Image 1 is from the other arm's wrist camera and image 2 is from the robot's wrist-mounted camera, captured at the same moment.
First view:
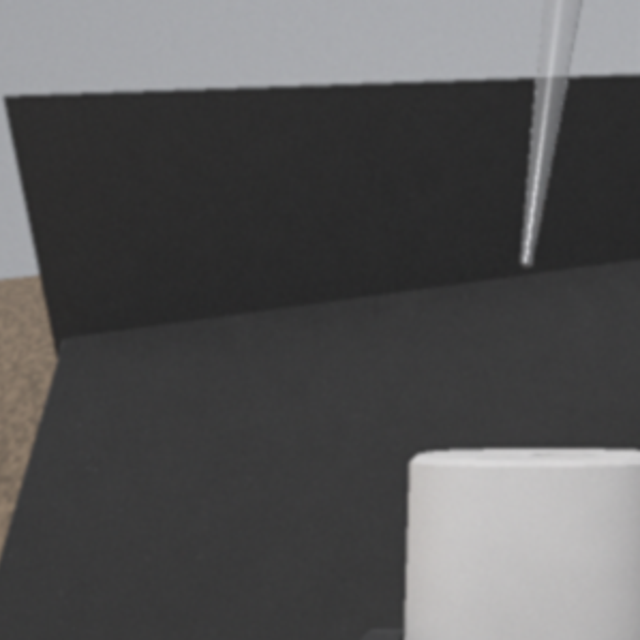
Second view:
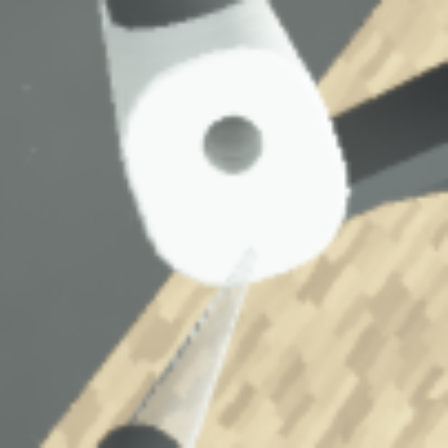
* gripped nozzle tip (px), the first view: (526, 265)
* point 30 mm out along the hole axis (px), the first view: (565, 154)
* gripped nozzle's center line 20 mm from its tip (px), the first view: (548, 102)
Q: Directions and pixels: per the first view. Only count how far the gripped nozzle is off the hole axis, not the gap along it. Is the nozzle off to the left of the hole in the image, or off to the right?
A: It's off to the left.
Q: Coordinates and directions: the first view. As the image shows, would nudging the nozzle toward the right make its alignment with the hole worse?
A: No
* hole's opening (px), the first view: (563, 454)
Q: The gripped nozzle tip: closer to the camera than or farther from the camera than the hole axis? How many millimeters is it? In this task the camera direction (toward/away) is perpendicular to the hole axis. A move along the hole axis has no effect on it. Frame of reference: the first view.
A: 1.8 mm farther
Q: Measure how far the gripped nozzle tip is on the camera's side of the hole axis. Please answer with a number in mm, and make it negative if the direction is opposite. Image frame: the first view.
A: -1.8
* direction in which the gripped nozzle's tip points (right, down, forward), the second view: [0.28, -0.16, 0.95]
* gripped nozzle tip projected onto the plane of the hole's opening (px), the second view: (230, 186)
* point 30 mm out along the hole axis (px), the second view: (270, 251)
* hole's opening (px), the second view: (233, 145)
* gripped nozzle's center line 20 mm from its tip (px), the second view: (208, 339)
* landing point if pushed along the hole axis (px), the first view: (523, 453)
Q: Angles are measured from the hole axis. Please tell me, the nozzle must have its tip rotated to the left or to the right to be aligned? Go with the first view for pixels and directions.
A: To the right.
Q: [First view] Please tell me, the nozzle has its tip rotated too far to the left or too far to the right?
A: Too far to the left.
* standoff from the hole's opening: 18.8 mm
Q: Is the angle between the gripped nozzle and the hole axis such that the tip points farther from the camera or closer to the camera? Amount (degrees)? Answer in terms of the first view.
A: 15° closer
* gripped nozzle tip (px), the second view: (252, 253)
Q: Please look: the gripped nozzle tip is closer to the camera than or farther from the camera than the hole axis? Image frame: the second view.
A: farther
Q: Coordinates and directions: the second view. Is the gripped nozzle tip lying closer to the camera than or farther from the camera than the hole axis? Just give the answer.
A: farther
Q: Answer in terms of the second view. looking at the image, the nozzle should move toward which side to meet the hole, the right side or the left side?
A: the right side
